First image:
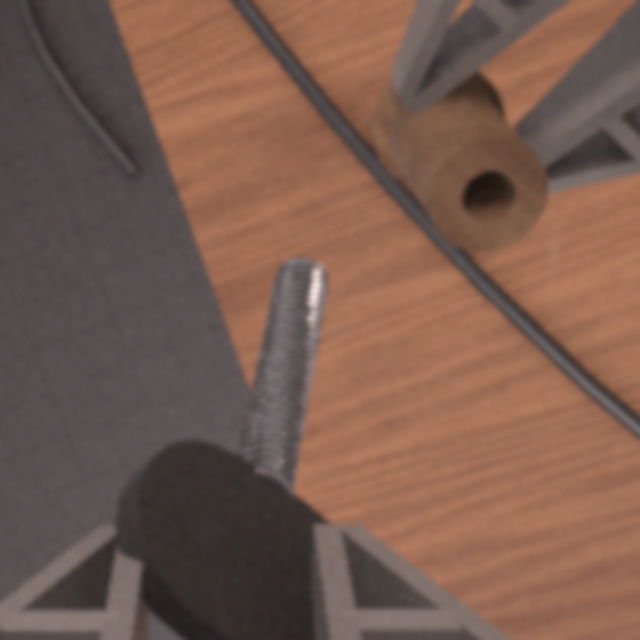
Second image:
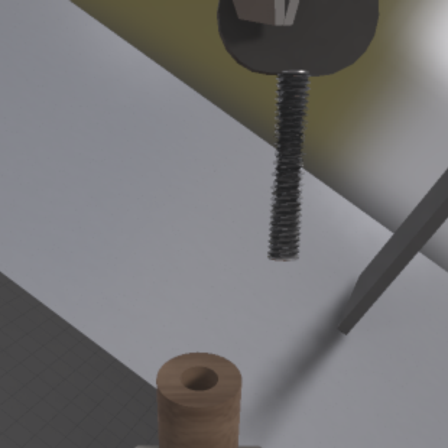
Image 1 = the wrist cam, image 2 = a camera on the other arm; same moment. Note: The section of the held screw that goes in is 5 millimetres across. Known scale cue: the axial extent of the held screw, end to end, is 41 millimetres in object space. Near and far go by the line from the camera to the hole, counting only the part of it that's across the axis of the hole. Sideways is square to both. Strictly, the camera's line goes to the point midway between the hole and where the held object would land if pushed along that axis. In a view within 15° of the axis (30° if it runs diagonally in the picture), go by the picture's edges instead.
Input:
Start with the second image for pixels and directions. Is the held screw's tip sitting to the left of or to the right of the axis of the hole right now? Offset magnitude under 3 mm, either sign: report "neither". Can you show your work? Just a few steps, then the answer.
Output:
Tip at [283, 258], hole at [199, 378]
Gap along the axis ≈ 10.4 mm
Pushed straight in, it lands at [277, 315]
Its miss has a component of 74.4 px to the right
Scale that way ≈ 6.67 px/mm
Offset = 74.4 / 6.67 = 11.2 mm
=> Right
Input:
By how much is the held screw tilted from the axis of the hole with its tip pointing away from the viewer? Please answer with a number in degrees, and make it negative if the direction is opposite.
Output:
-21
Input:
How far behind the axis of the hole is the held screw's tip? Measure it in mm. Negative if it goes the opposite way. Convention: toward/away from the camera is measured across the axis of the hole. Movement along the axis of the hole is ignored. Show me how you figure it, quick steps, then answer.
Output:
The second image: tip at [283, 258], hole at [199, 378]
The first image: tip at [302, 276], hole at [488, 196]
Let g be the gap along the axis, d the offset away from the second image's camera, and s the offset to the right in the second image
s ≈ 11.2 mm
In the second image it looks 18.1 mm out along the axis: 0.77 g + 0.64 d - 0.05 s = 18.1
In the first image it looks -17.9 mm across the axis (right is positive): -0.99 d - 0.1 s = -17.9
Solving: g = 10.1 mm, d = 16.9 mm
=> +16.9
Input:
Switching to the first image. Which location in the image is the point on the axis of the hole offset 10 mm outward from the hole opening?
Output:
[517, 236]
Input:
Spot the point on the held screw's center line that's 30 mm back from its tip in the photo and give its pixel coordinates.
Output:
[254, 529]
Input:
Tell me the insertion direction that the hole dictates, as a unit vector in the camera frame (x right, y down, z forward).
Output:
[-0.10, -0.42, 0.90]
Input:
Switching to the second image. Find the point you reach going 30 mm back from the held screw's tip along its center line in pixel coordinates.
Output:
[295, 43]
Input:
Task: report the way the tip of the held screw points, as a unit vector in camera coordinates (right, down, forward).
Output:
[-0.02, 0.96, 0.27]
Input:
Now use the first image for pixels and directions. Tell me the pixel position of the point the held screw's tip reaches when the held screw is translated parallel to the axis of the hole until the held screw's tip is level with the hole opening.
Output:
[287, 232]
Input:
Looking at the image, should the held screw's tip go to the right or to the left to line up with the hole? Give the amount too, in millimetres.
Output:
Right, 19.1 mm
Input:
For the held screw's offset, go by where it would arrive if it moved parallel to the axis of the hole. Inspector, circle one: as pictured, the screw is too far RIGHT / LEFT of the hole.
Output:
Left
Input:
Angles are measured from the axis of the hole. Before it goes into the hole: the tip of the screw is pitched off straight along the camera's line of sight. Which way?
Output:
Toward the lens
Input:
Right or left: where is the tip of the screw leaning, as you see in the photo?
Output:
right
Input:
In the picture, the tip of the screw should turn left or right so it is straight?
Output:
left
